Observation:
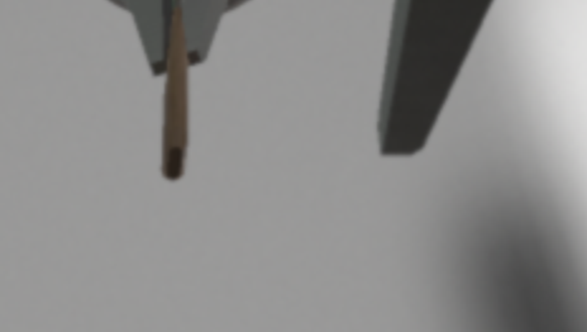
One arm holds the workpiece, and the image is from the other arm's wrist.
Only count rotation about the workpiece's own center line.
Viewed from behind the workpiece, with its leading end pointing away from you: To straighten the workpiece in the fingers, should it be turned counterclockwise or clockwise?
clockwise
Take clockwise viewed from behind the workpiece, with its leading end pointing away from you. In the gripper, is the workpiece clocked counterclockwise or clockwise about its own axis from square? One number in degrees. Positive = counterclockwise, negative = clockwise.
24
